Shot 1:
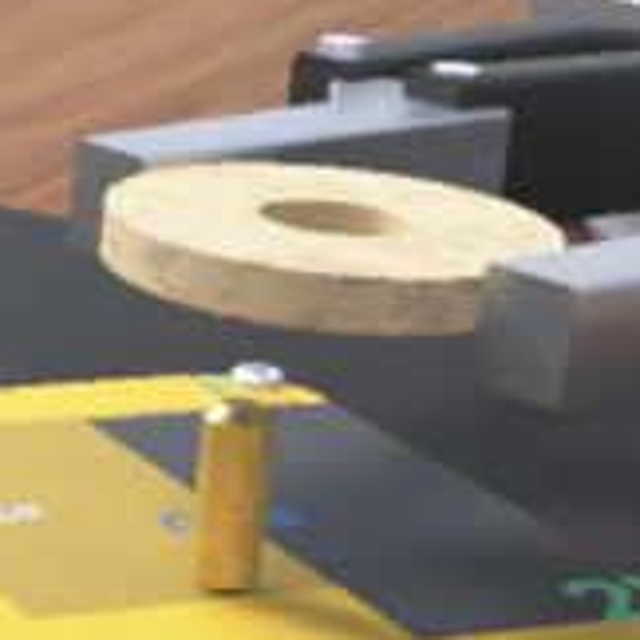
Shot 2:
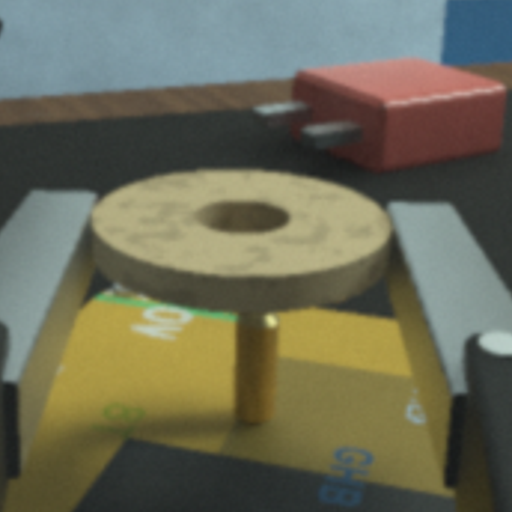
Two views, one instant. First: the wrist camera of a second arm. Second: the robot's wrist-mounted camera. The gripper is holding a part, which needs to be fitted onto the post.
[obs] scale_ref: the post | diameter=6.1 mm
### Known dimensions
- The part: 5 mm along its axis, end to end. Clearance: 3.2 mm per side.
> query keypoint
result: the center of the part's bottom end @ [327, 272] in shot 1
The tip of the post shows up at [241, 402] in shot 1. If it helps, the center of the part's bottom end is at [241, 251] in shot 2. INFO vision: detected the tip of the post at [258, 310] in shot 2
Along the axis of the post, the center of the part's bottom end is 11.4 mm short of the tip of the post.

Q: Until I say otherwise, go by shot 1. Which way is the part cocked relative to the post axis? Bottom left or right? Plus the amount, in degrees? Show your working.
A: Bottom at [327, 272]
10 mm back along its center line: [339, 157]
If it were straight, that would be at [339, 157]
The difference has a component of 0.0 px right
At about 12.04 px/mm, that's 0.0 / 12.04 = 0.0 mm
Its top leans asin(0.0 / 10) = 0° that way
Final answer: 0°
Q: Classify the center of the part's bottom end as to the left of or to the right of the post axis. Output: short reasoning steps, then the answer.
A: Bottom at [327, 272], post at [241, 402]
Gap along the axis ≈ 11.4 mm
Pushed straight on, it lands at [313, 400]
Its miss has a component of 71.5 px right
Scale that way ≈ 11.79 px/mm
Offset = 71.5 / 11.79 = 6.1 mm
Final answer: Right
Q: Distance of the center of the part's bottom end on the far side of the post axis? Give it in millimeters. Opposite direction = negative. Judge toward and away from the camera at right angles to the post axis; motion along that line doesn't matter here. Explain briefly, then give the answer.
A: Shot 1: bottom at [327, 272], post at [241, 402]
Shot 2: bottom at [241, 251], post at [258, 310]
Let g be the gap along the axis, d the offset away from shot 1's camera, and s the offset to the right in shot 1
s ≈ 6.1 mm
In shot 1 it looks 11.7 mm out along the axis: 0.96 g + 0.29 d = 11.7
In shot 2 it looks -2.5 mm across the axis (right is positive): 0.68 d - 0.74 s = -2.5
Solving: g = 11.3 mm, d = 3.0 mm
Final answer: 3.0
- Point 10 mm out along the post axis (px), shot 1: [252, 289]
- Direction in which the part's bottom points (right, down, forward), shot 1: [-0.06, 0.96, 0.28]
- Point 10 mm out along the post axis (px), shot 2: [260, 244]
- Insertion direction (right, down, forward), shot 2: [-0.04, 0.96, 0.29]
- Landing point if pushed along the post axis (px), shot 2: [238, 330]
